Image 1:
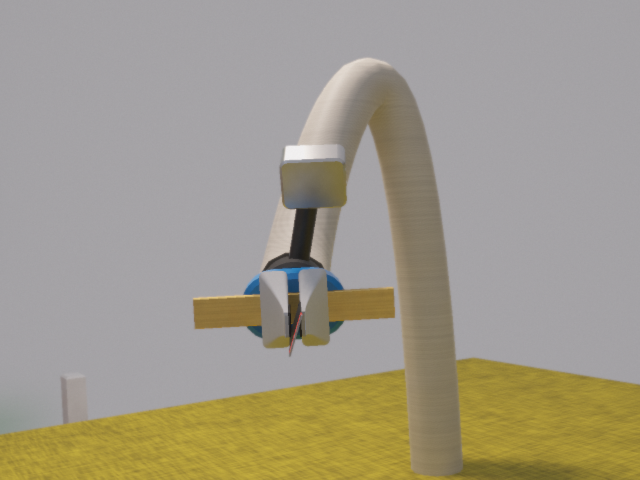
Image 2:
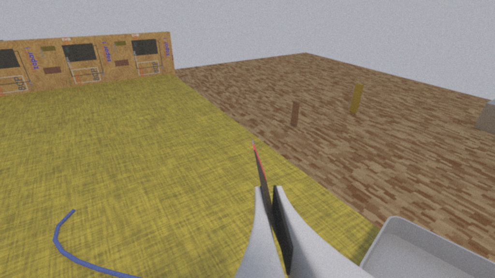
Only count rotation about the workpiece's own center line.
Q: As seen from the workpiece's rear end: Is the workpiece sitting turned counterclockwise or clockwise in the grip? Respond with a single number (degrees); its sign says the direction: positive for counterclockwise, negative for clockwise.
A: 19
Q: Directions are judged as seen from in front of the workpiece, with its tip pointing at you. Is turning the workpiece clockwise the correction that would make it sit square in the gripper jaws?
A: no
